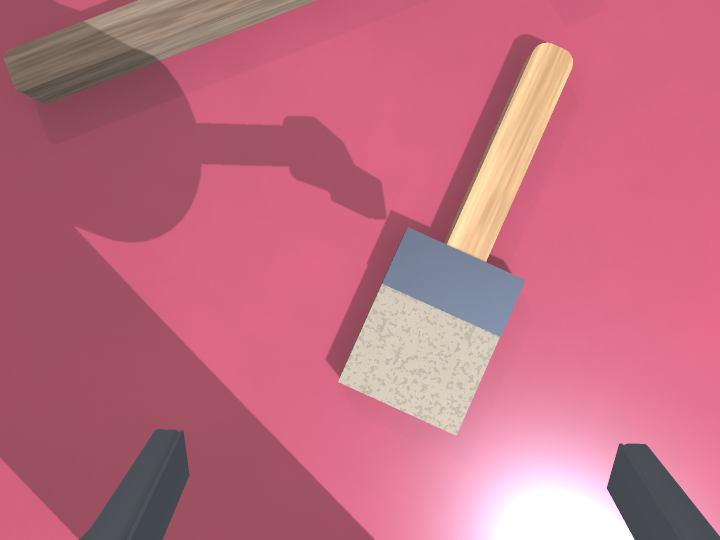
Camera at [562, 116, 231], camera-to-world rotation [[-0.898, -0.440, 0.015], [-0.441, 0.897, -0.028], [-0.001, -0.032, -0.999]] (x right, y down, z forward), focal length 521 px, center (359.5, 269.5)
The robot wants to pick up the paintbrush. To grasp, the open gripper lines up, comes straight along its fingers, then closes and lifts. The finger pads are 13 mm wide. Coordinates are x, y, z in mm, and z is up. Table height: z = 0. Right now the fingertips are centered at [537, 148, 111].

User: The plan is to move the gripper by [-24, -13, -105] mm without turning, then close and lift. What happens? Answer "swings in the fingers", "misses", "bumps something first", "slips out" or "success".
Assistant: success

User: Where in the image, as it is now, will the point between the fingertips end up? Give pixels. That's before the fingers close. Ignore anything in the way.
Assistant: [444, 376]
